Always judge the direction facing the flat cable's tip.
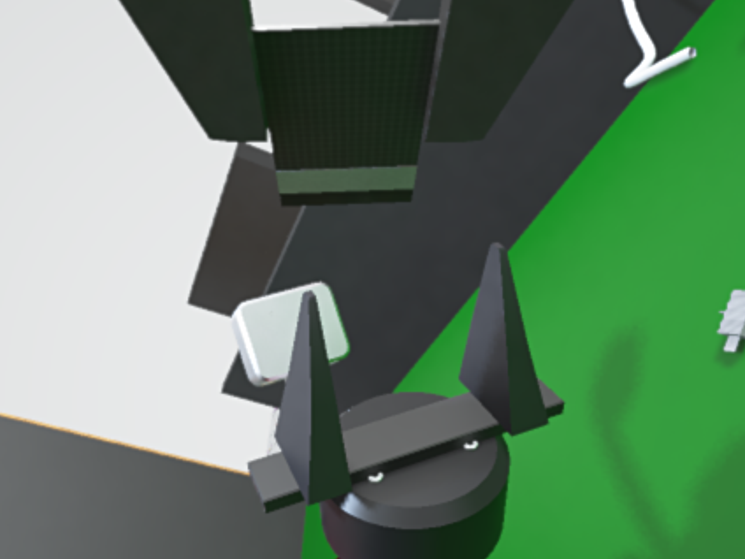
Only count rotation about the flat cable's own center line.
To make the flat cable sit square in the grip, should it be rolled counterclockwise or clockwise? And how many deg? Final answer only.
2° counterclockwise
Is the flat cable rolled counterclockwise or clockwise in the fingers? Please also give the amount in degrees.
2° clockwise
